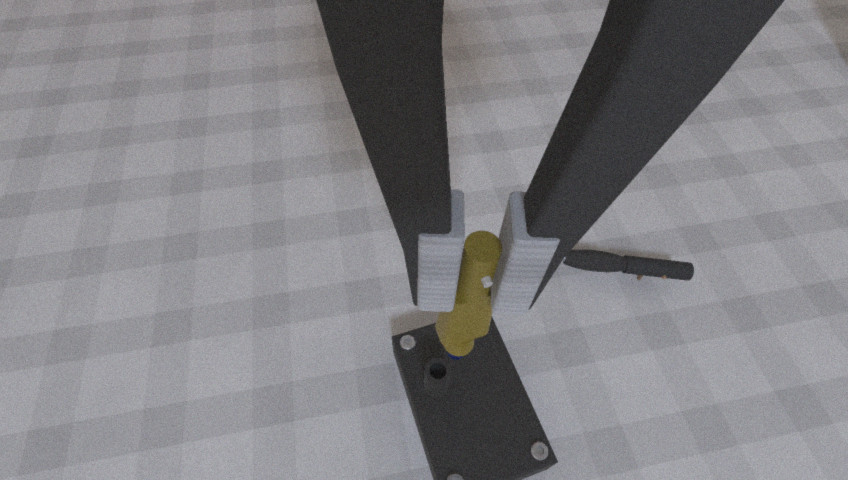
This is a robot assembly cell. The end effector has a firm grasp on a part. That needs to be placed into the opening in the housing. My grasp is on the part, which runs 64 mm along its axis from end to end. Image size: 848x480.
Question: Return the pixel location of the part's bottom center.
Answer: (455,351)

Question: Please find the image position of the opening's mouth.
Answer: (437,370)

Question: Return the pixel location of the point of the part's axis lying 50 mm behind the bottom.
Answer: (474,278)

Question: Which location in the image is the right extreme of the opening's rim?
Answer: (446,372)

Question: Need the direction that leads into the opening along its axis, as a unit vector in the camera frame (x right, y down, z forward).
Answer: [-0.02, 0.56, 0.83]

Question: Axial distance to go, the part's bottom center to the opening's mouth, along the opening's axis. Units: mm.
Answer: 19.7 mm

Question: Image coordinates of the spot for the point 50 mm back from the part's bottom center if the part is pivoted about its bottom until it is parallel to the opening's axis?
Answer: (470,278)

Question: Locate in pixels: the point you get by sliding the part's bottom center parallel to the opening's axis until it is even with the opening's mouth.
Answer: (451,371)

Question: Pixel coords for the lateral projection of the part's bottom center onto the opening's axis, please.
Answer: (440,351)

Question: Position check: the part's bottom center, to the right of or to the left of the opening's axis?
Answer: right

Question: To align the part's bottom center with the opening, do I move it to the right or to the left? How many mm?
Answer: left, 5.0 mm

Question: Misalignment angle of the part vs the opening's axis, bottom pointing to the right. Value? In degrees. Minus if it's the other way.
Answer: -1
